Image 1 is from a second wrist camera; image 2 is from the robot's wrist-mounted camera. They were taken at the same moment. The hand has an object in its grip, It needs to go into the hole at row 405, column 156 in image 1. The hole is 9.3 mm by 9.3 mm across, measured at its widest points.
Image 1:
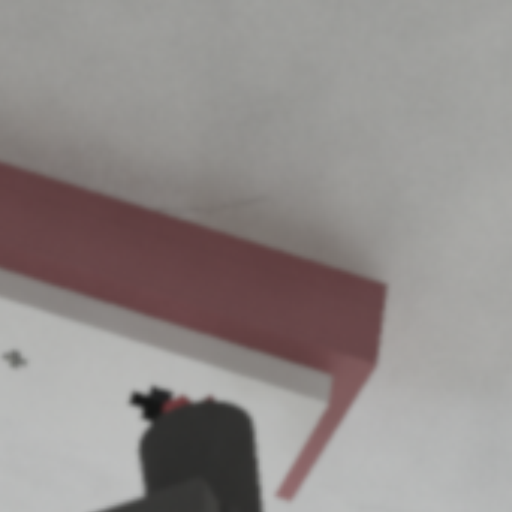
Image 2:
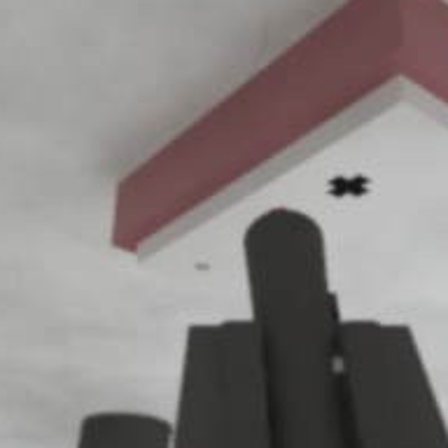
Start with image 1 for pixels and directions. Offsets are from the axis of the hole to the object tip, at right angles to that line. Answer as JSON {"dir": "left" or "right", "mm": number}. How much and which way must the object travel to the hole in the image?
{"dir": "left", "mm": 5.6}

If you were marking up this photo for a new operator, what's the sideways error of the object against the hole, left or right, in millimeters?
Right, 5.6 mm

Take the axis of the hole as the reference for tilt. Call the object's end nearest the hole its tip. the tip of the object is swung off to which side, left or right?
left

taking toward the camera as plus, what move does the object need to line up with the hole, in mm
-23.2 mm

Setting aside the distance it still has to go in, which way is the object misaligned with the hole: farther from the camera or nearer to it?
Nearer

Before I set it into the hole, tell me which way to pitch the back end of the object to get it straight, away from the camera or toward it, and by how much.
Away from the camera by 8°

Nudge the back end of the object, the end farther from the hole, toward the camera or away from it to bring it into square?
Away from it

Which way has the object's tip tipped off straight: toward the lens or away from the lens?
Away from the lens, by 8°.

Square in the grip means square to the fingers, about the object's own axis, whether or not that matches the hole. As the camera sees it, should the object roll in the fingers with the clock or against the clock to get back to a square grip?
with the clock

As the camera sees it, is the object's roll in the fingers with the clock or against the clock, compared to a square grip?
against the clock
